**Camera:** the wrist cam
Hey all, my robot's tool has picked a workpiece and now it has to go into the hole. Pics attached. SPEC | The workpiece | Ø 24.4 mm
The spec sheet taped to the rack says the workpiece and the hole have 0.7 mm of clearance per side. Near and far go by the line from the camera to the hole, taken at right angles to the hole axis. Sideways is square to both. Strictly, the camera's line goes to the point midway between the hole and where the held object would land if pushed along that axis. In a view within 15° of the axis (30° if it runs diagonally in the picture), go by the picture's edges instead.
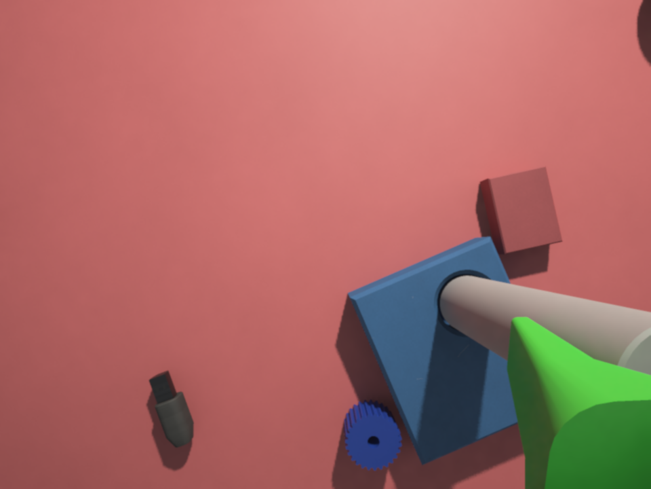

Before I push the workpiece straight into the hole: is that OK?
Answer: Yes. It's lined up and straight, so slide it straight in.
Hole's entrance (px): (467, 303)
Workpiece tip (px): (467, 303)
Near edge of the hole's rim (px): (440, 292)
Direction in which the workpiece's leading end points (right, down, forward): [0.00, 0.00, 1.00]
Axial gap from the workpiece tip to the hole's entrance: 0.2 mm
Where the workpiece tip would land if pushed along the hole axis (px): (467, 303)
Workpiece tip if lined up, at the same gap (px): (467, 303)
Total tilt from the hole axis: 0 deg
